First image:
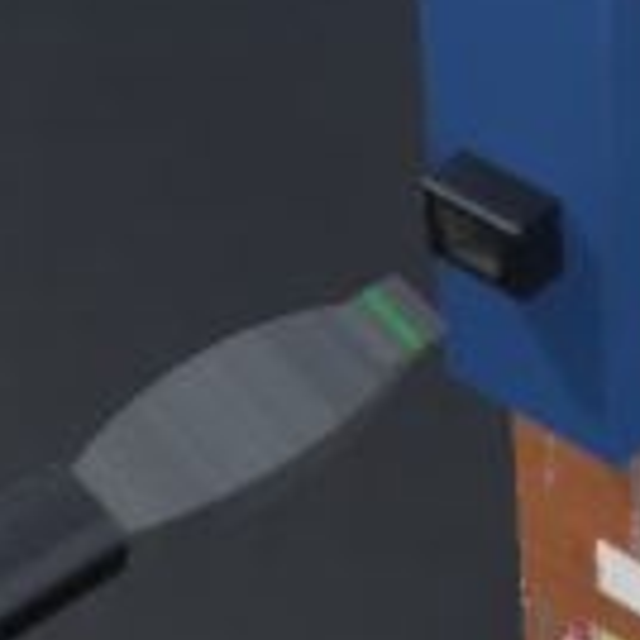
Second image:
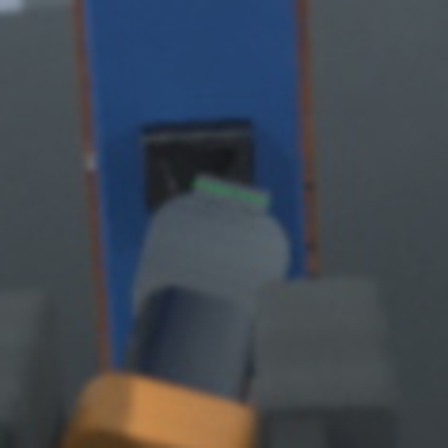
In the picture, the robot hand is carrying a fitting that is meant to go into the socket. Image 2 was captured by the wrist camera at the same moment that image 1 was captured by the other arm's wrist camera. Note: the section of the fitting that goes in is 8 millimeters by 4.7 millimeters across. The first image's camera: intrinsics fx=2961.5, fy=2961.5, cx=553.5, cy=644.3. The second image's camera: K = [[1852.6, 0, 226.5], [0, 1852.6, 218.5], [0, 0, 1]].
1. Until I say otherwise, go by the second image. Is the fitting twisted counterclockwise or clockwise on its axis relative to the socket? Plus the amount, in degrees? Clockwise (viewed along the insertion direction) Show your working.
Across its tip, its midline runs from (195, 193) to (263, 211)
Matched to the socket, that would run from (194, 203) to (264, 201)
So it's rolled about 17° clockwise
=> Clockwise, 17°

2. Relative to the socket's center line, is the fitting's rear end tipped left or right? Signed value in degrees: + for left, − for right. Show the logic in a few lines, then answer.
Tip at (229, 202)
50 mm back along its center line: (184, 380)
If it were straight, that would be at (244, 381)
The difference has a component of 60.5 px left
At about 11.88 px/mm, that's 60.5 / 11.88 = 5.1 mm
Its rear end leans asin(5.1 / 50) = 6° that way, so its tip points right
=> 6
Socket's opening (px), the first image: (470, 242)
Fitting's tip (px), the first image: (419, 314)
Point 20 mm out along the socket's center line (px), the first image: (330, 347)
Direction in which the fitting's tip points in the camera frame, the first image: [0.73, -0.51, 0.46]
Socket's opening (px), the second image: (199, 173)
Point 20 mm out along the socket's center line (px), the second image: (201, 228)
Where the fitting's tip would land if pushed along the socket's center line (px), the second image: (227, 173)
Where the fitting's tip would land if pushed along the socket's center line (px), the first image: (495, 257)

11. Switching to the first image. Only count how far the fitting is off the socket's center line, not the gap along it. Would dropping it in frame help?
No
